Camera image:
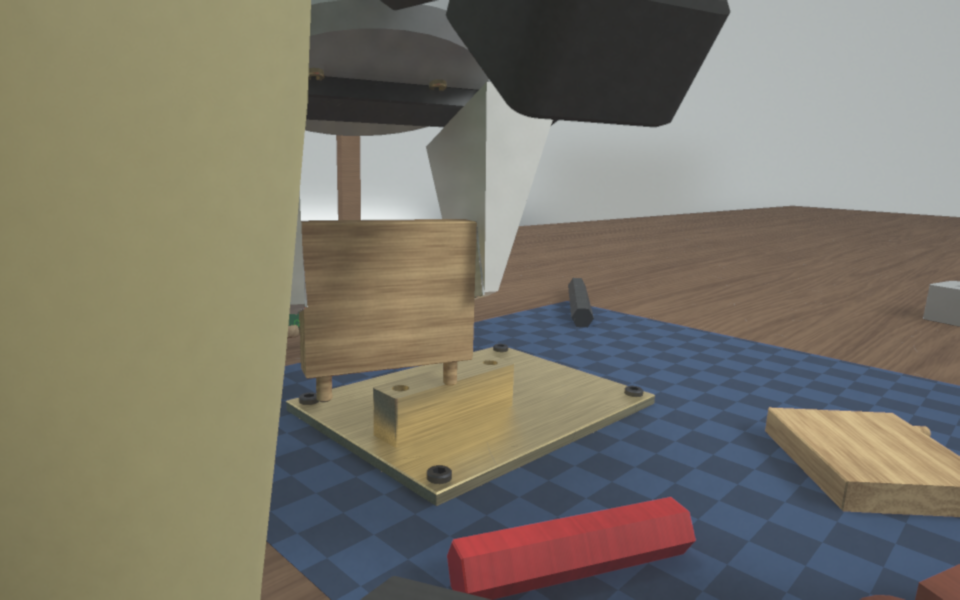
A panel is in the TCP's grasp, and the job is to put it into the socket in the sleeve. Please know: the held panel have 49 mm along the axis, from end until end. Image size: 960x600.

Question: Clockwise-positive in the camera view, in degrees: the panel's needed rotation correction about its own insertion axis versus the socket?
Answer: -19°

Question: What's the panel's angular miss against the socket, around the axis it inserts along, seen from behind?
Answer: 19 degrees clockwise

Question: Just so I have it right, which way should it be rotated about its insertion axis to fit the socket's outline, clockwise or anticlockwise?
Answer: Anticlockwise

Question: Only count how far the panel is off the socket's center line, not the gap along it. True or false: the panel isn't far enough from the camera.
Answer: True

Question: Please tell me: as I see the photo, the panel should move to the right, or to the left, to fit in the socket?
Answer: To the right

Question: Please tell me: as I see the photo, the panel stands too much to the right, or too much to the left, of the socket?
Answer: Too much to the left

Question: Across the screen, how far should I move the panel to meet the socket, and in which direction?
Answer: 17 mm to the right
